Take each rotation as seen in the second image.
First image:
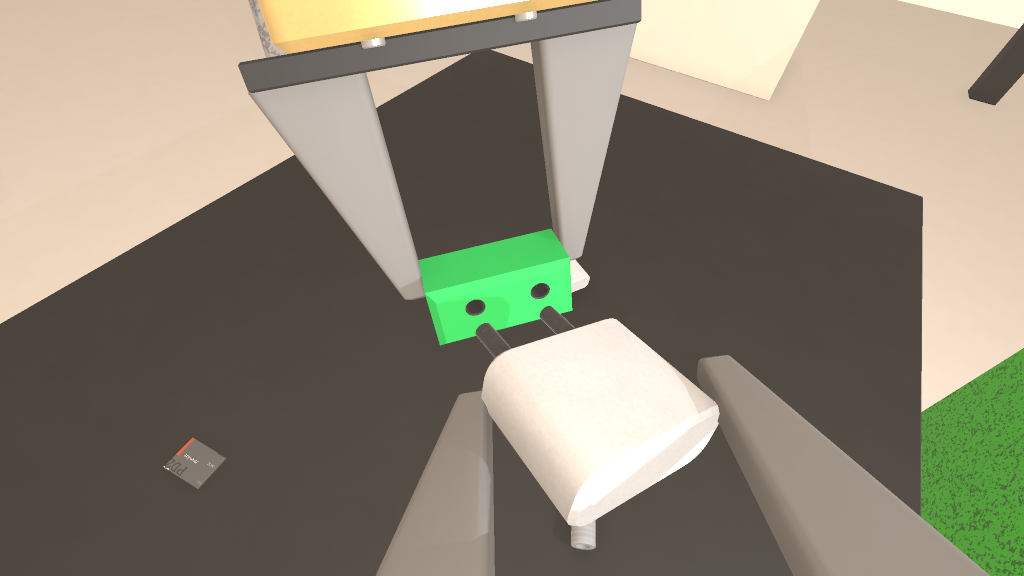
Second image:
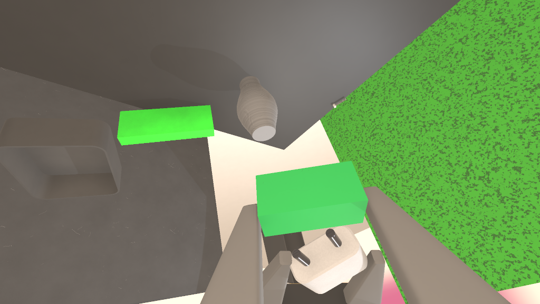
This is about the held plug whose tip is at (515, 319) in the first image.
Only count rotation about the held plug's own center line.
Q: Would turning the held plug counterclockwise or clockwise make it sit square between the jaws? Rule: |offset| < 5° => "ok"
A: clockwise
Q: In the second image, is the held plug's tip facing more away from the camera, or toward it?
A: toward
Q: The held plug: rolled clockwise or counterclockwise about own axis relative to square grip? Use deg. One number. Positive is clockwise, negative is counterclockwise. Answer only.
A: -20
